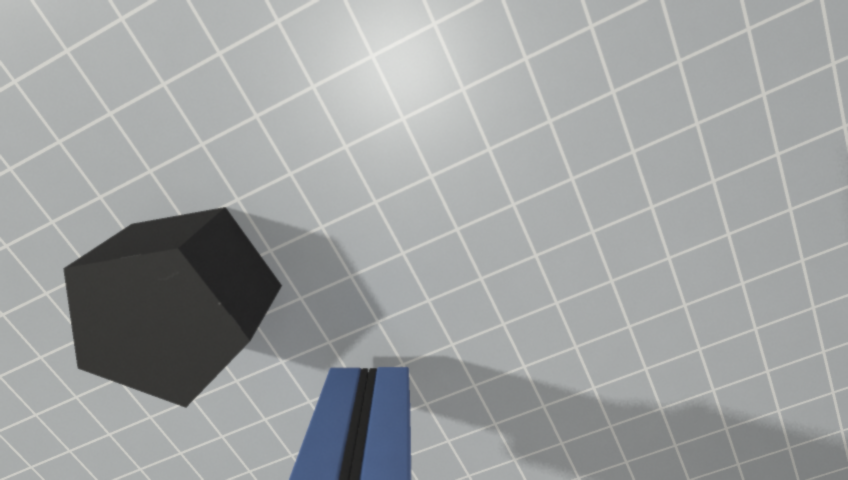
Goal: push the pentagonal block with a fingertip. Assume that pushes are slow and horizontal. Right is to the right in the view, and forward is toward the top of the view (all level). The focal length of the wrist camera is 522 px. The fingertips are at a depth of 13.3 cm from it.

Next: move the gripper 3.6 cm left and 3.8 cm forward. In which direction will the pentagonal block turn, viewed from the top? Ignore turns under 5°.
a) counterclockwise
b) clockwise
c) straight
a
